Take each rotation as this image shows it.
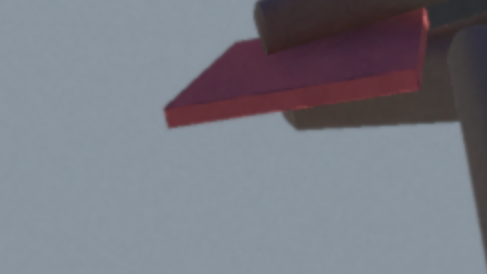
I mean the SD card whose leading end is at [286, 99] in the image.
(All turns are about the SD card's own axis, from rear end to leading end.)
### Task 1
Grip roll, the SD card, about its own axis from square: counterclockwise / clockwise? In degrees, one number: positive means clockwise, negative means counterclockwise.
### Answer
+4

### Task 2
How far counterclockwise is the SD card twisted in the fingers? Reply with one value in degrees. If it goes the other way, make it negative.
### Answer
-4
